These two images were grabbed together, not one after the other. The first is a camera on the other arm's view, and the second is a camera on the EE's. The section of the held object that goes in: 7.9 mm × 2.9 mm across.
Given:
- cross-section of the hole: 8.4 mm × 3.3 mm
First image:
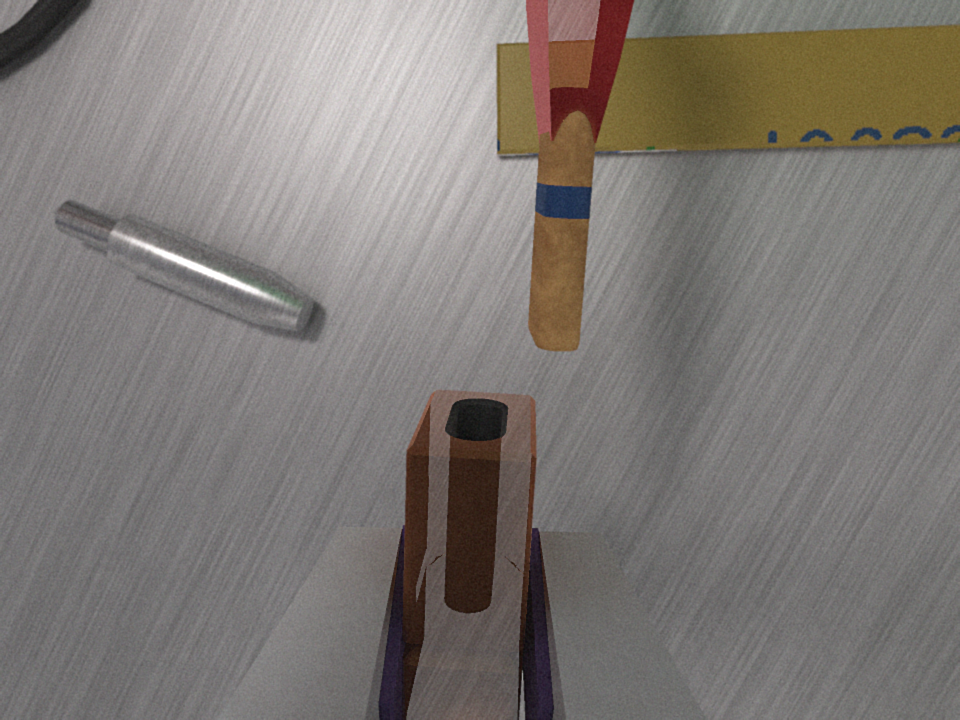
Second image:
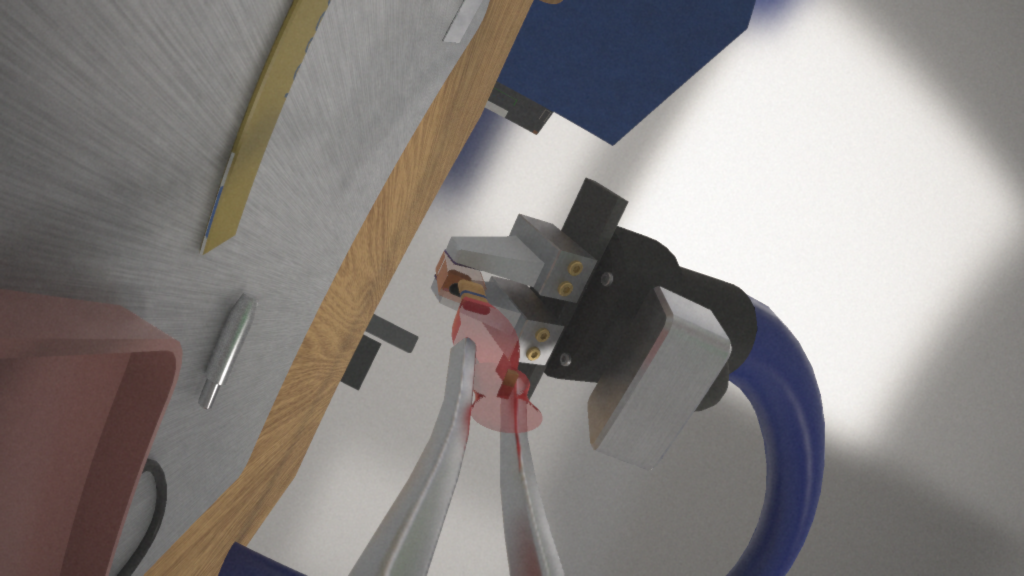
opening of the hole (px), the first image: (478, 417)
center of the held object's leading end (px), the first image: (552, 338)
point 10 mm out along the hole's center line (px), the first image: (484, 275)
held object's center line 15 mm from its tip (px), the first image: (568, 106)
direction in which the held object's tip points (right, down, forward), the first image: [-0.04, 0.97, 0.25]
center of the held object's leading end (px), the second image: (470, 285)
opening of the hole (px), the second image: (462, 291)
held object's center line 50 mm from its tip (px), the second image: (495, 373)
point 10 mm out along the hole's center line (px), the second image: (465, 305)
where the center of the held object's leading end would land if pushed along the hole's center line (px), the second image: (468, 278)
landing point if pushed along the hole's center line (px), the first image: (546, 421)

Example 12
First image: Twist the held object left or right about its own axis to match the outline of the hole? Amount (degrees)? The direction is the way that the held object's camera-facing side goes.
left, 5.6 degrees

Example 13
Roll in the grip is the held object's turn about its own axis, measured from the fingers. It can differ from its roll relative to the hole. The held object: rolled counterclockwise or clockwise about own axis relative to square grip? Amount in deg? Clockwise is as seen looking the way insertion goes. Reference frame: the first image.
counterclockwise, 24.2 degrees

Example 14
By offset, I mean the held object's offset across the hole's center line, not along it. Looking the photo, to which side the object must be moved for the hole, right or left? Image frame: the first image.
Left
